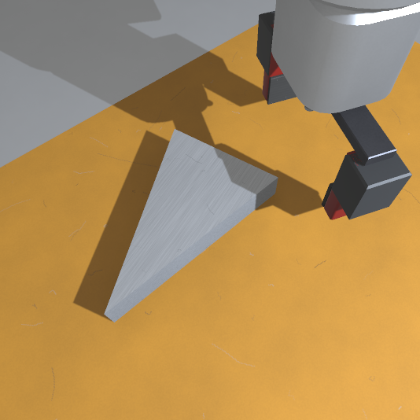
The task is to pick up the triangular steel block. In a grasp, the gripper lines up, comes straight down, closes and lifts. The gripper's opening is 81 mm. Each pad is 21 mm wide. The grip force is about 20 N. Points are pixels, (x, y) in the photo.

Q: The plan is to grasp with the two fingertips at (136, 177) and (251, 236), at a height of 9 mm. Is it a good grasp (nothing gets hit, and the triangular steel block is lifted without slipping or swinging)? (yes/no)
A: yes
